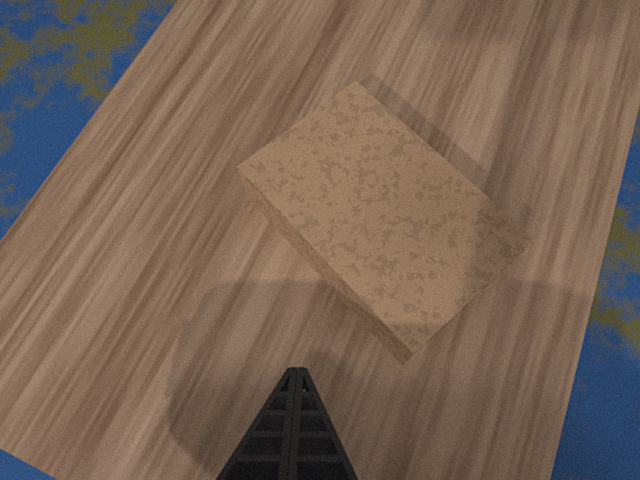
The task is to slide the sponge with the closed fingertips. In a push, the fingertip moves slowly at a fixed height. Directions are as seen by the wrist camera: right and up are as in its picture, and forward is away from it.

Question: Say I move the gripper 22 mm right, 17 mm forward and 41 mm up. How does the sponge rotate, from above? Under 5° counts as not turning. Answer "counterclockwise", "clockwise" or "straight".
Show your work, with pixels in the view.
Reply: The push goes from (297, 373) to (360, 247).
In the view, it goes mostly up.
The center of mass is at (377, 216). Projected to the push's height, it's at (379, 208).
The push's line passes through the center of mass.
Pushing up, through the center of mass, slides it with almost no turn.
Answer: straight
